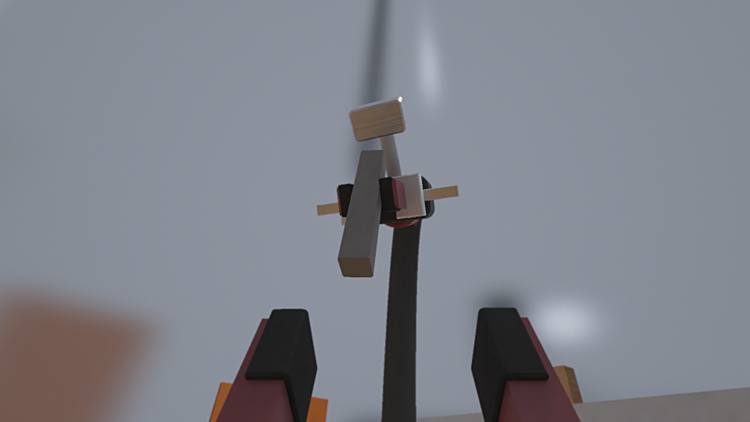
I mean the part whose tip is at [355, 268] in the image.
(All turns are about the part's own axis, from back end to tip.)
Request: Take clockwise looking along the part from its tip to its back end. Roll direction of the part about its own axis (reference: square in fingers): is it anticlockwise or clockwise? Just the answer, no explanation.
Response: Clockwise
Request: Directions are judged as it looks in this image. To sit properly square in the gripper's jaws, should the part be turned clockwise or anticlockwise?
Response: Anticlockwise
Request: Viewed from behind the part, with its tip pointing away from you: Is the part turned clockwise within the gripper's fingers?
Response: No
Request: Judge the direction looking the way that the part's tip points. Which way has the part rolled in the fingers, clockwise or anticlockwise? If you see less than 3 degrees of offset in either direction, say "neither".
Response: Anticlockwise
